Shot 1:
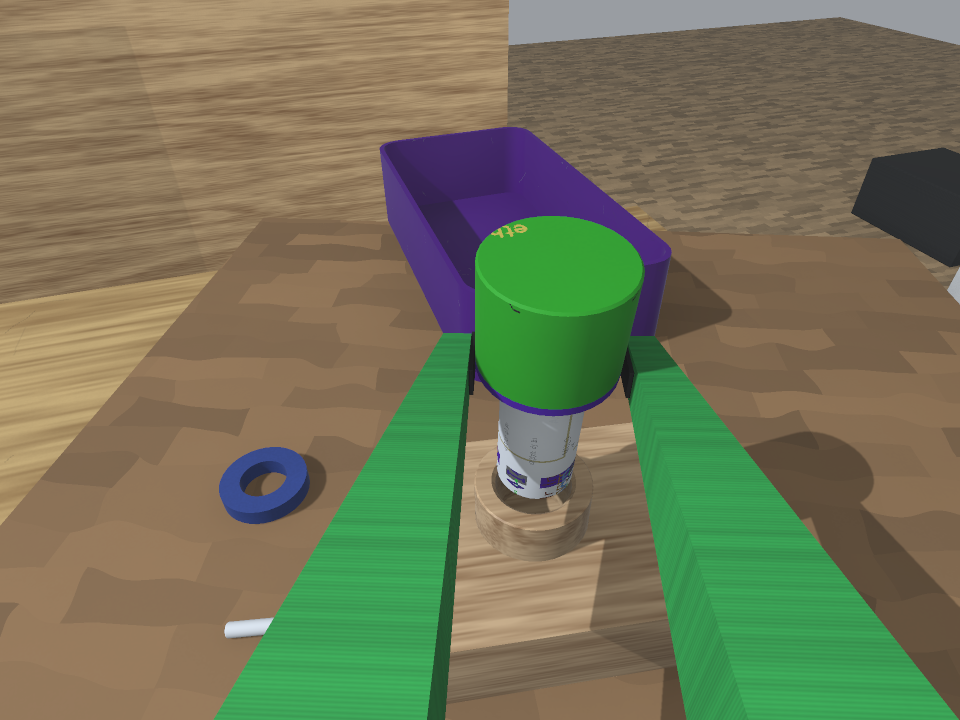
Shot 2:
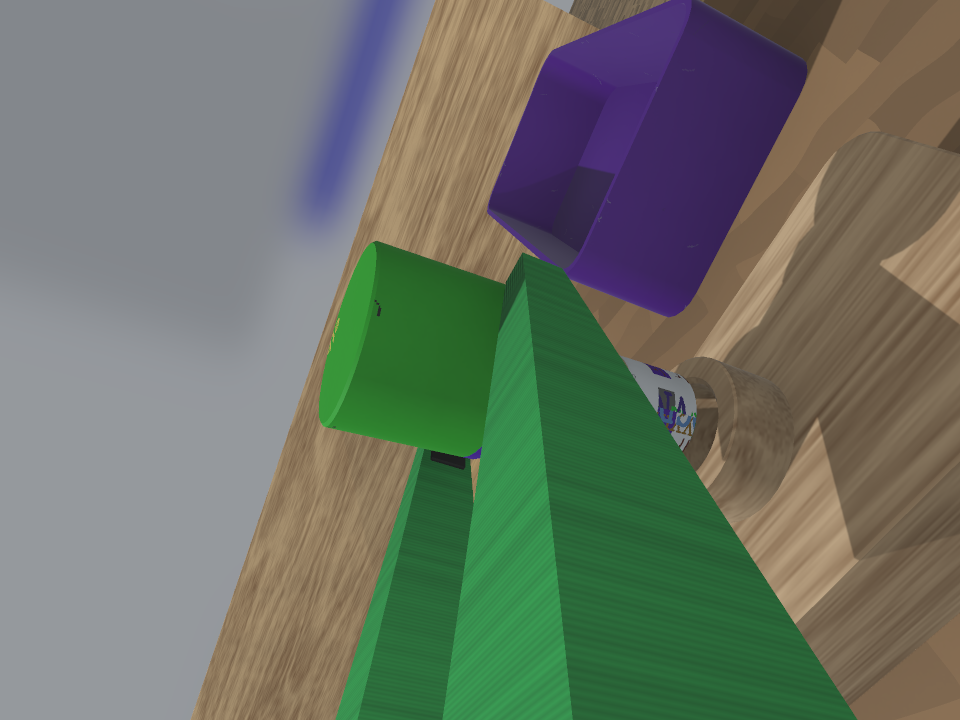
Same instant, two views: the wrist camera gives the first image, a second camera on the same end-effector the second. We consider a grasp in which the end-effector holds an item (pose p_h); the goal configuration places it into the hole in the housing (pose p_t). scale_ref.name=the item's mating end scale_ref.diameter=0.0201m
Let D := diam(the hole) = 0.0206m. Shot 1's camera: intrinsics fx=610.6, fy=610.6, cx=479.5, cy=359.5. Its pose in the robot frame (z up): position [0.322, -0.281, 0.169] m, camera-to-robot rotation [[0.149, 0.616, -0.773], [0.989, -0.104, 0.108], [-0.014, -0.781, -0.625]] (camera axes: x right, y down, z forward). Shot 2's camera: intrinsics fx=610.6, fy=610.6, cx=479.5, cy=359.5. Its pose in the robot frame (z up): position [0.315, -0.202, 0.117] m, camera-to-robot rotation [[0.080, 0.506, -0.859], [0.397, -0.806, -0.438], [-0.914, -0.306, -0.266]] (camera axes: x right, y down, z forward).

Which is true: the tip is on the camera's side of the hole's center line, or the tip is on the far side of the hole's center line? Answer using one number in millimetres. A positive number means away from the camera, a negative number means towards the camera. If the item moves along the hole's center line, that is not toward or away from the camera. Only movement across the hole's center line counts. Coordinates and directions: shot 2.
1

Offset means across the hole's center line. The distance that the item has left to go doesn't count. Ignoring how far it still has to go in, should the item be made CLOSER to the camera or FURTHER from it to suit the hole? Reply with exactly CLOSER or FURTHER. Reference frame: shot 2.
CLOSER

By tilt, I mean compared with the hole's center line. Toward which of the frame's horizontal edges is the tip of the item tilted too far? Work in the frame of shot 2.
Toward the top edge

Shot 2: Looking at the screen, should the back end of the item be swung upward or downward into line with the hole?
upward

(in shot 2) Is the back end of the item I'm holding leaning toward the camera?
Yes.

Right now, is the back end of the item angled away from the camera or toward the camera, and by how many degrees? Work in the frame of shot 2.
Toward the camera, 6 degrees
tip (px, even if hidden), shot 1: [534, 468]
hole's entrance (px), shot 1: [533, 479]
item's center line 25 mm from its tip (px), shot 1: [541, 407]
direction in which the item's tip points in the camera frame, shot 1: [-0.01, 0.71, 0.70]
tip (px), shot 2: [665, 421]
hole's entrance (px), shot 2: [679, 429]
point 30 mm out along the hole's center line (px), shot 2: [550, 386]
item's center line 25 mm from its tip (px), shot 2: [562, 392]
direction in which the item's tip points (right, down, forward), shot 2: [0.90, 0.26, 0.36]
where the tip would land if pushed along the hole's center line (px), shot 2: [678, 425]
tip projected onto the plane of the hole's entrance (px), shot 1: [533, 476]
